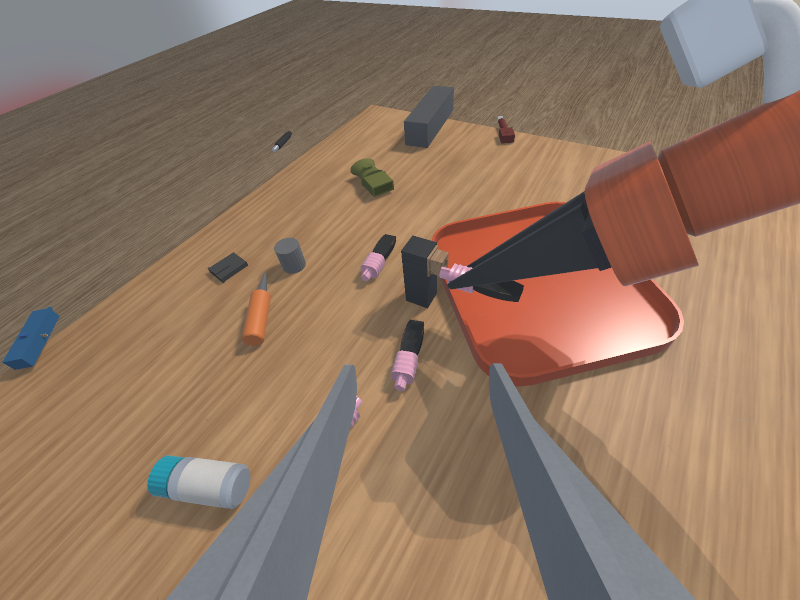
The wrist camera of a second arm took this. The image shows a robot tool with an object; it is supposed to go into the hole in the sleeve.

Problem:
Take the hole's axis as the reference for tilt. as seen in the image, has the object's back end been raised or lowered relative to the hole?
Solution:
it's been raised.

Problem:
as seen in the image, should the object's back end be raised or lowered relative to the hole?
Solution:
it should be lowered.

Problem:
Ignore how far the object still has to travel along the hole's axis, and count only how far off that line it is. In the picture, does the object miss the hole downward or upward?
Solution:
It misses downward in the picture.

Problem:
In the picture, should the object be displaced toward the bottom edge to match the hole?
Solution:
No

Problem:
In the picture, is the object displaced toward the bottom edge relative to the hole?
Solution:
Yes
